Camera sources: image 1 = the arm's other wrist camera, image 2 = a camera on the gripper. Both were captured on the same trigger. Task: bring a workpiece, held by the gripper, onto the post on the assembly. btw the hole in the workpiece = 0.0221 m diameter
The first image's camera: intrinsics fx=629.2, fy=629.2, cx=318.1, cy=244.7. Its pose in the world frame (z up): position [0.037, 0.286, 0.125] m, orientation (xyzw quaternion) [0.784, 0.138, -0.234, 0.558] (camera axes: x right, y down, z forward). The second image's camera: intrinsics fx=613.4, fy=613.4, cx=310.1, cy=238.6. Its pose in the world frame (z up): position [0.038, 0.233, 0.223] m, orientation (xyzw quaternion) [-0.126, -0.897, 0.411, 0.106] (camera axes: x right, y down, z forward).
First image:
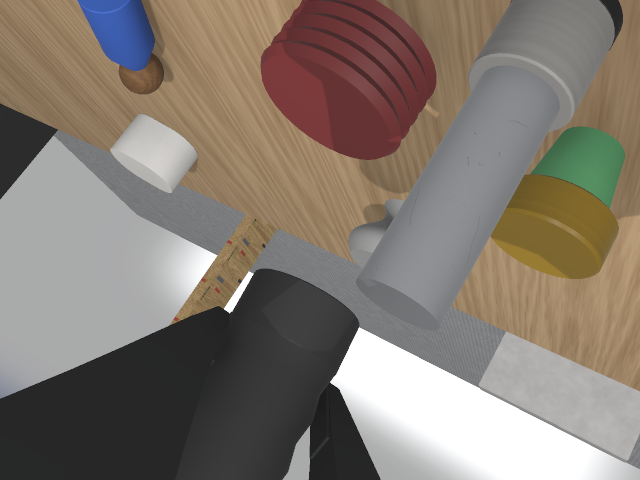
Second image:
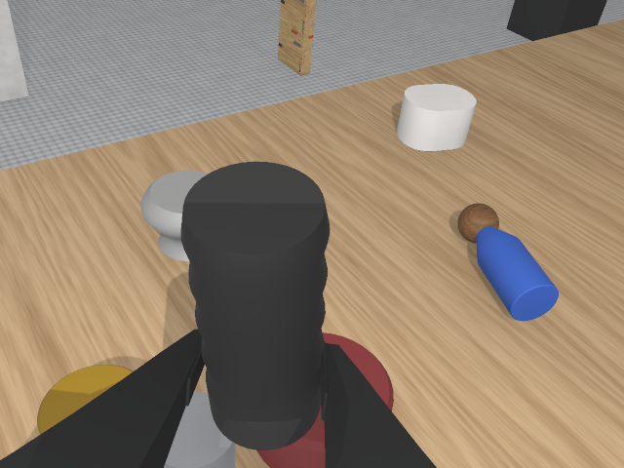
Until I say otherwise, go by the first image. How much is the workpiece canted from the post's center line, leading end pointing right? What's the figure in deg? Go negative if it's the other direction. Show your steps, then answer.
Leading end at x=306, y=299
30 mm back along its center line: x=242, y=422
If it were straight, that would be at x=232, y=416
The difference has a component of 11.4 px right
At about 4.72 px/mm, that's 11.4 / 4.72 = 2.4 mm
Its back end leans asin(2.4 / 30) = 5° that way, so its leading end points left
Final answer: -5
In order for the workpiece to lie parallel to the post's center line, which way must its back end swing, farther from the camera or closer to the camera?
farther
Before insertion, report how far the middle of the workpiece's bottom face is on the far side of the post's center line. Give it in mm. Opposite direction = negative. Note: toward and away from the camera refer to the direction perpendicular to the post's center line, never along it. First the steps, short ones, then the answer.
The first image: leading end at x=306, y=299, post at x=396, y=304
The second image: leading end at x=266, y=399, post at x=191, y=428
Let g be the gap along the axis, d the offset away from the first image's camera, and s the offset to the right in the first image
s ≈ -18.0 mm
In the first image it looks 9.2 mm out along the axis: 0.97 g + 0.25 d + 0.02 s = 9.2
In the second image it looks 4.5 mm out along the axis: 0.55 g + 0.84 d + 0.01 s = 4.5
Solving: g = 10.1 mm, d = -1.1 mm
Final answer: -1.1
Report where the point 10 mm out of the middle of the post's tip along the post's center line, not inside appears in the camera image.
x=374, y=341
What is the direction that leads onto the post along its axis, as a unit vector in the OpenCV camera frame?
[0.52, -0.81, 0.27]
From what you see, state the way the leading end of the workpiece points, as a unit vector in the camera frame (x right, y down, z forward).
[0.45, -0.83, 0.33]
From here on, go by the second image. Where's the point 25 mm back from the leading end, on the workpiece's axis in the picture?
x=262, y=336
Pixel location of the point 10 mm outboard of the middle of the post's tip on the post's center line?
x=190, y=404
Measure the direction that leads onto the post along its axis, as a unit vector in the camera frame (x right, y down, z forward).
[-0.09, 0.76, 0.64]
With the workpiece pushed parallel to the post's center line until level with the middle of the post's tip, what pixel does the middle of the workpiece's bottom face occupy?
x=264, y=423
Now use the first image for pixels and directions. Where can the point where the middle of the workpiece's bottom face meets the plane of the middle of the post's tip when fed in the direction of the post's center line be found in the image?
x=330, y=262
